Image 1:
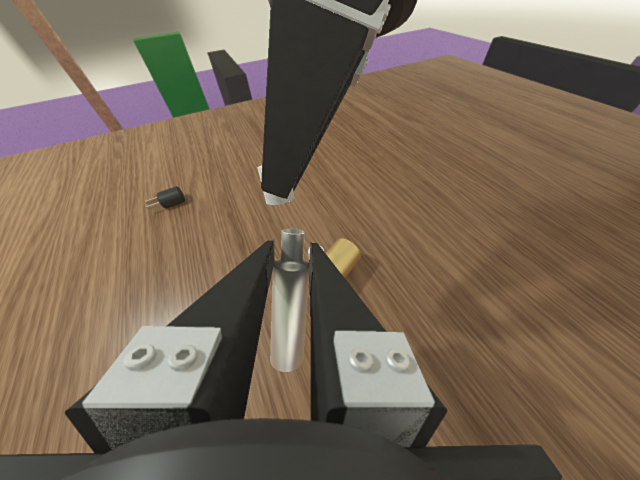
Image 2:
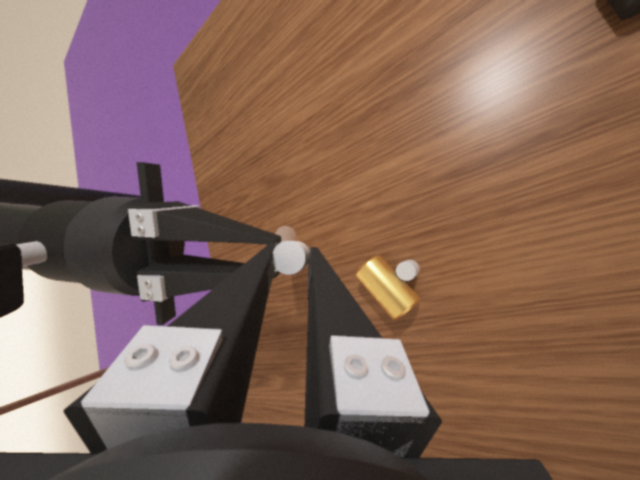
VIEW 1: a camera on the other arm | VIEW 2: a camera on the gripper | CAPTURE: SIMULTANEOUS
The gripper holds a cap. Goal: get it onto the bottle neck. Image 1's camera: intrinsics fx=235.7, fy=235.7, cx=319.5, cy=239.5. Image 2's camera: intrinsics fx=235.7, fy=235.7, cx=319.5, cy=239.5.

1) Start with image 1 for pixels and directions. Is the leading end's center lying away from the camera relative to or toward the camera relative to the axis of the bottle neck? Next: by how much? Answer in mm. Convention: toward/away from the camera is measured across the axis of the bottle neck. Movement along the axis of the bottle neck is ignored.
14.5 mm away

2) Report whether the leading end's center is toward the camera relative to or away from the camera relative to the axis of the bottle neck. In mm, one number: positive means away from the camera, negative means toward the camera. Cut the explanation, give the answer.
+14.5

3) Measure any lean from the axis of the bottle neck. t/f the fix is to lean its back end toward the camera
false

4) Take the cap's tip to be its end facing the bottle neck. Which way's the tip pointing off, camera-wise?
Away from the camera.

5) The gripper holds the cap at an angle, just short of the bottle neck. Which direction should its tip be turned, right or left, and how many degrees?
Left, 14 degrees
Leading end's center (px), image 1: [280, 200]
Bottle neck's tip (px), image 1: [293, 231]
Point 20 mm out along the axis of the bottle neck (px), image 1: [295, 193]
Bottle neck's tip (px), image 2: [275, 262]
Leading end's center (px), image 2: [296, 255]
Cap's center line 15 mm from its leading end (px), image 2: [290, 257]
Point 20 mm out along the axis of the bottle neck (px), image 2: [270, 273]
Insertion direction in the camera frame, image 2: [-0.06, -0.21, 0.98]
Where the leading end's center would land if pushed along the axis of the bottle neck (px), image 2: [297, 249]
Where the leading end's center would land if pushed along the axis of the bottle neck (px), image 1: [279, 224]
